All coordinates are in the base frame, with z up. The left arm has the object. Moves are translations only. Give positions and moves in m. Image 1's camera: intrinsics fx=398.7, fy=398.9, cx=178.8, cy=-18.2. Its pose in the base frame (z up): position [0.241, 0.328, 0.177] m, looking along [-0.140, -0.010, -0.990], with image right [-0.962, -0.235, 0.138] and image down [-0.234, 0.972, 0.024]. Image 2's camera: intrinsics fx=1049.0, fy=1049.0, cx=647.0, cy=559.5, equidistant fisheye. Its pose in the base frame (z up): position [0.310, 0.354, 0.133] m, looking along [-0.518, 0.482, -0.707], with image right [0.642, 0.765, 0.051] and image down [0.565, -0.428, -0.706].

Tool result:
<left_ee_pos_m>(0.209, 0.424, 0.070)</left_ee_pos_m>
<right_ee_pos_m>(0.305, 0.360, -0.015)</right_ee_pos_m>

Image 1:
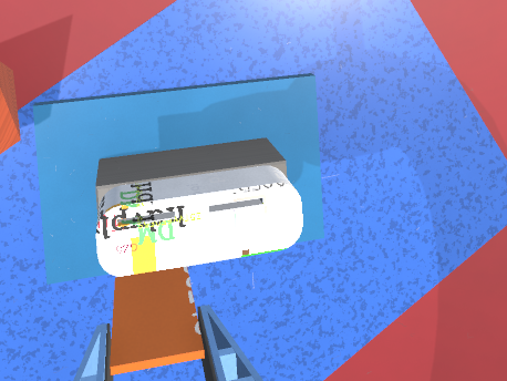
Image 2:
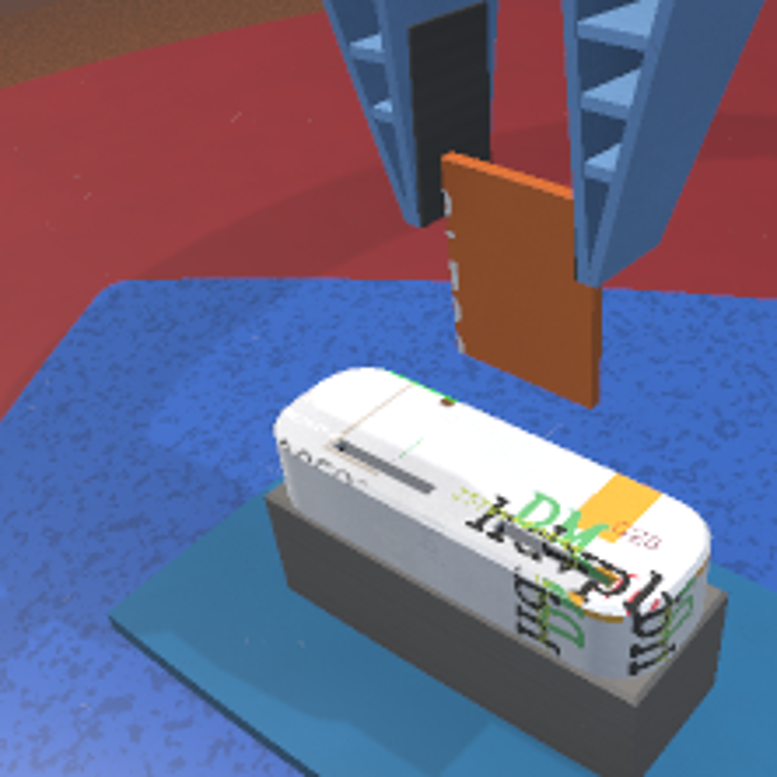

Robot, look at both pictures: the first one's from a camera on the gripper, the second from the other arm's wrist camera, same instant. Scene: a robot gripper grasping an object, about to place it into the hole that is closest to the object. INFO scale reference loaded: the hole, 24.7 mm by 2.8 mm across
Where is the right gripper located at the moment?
(0.305, 0.360, -0.015)
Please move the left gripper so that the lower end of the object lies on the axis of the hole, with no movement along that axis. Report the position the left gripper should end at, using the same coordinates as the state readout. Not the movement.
(0.207, 0.430, 0.070)
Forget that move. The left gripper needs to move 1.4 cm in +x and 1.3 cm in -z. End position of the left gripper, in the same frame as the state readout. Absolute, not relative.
(0.223, 0.424, 0.057)
